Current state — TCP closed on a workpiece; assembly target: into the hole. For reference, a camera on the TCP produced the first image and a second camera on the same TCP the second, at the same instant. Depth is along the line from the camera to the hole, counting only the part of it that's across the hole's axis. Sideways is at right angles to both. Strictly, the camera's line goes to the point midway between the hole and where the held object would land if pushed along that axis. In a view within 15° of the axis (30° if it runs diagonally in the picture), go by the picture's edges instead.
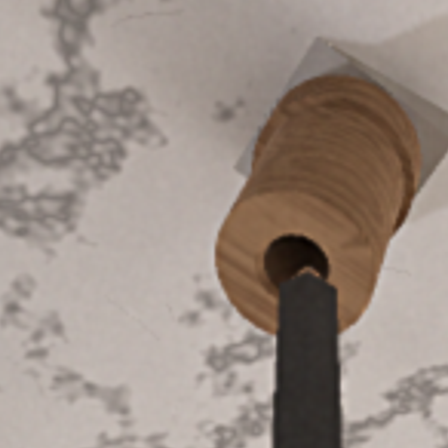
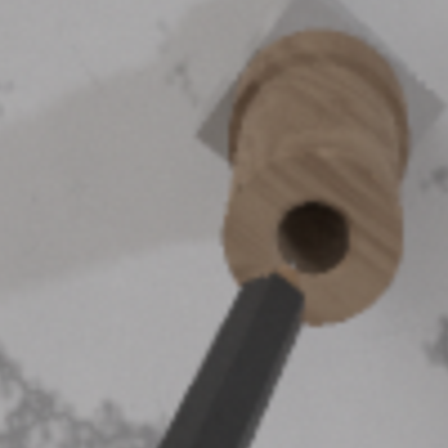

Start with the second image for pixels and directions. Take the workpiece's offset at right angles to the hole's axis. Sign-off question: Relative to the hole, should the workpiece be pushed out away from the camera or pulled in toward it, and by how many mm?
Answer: In toward the camera, 2 mm
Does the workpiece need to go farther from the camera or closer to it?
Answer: Closer to the camera, by 2 mm.
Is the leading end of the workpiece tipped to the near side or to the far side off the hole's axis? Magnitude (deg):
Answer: 2.4° to the near side
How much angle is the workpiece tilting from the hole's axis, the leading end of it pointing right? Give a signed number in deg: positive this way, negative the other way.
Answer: 8.9
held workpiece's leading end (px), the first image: [308, 269]
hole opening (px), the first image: [295, 268]
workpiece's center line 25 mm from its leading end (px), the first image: [307, 329]
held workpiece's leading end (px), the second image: [291, 265]
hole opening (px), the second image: [313, 241]
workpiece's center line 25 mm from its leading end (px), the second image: [256, 339]
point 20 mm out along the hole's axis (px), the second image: [309, 295]
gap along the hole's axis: 5 mm
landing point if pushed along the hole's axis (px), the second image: [292, 253]
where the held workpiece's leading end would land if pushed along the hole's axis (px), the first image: [312, 258]
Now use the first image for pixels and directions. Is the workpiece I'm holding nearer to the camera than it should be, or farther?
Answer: It's nearer than it should be.
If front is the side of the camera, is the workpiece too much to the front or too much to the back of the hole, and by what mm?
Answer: Too much to the front, 3 mm.
